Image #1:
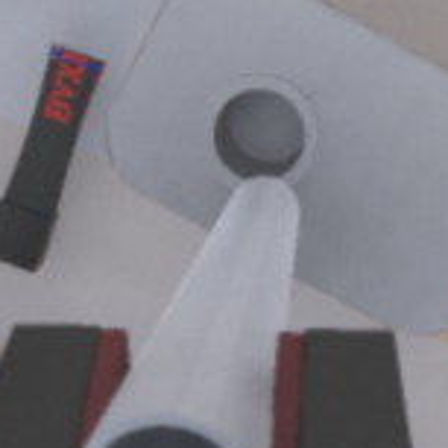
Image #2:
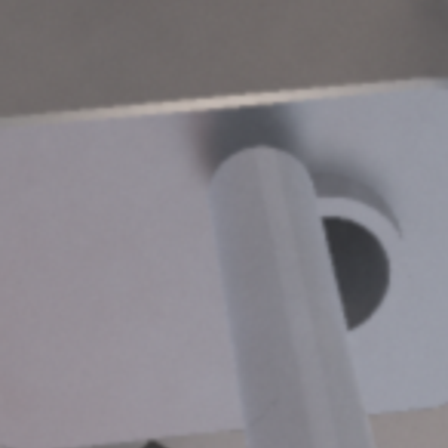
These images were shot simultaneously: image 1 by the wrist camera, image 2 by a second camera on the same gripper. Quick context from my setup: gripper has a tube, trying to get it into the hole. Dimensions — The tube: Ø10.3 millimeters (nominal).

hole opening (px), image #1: (259, 135)
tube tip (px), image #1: (264, 211)
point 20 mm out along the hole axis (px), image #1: (249, 147)
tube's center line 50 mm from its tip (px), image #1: (249, 254)
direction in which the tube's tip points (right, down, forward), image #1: [0.03, -0.21, 0.98]
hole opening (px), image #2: (324, 278)
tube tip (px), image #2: (261, 198)
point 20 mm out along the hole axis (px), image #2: (353, 390)
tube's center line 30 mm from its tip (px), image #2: (297, 383)
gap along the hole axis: 0.3 mm
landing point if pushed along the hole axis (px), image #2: (260, 196)
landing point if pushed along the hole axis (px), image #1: (264, 211)
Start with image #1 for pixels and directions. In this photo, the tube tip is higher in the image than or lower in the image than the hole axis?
lower
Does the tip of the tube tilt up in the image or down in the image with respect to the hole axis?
down
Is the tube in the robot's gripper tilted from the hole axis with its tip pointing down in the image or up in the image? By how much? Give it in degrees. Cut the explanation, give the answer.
down, 2 degrees
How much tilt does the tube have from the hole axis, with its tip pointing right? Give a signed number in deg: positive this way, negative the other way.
-1
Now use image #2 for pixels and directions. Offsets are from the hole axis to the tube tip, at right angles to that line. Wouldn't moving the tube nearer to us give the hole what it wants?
No
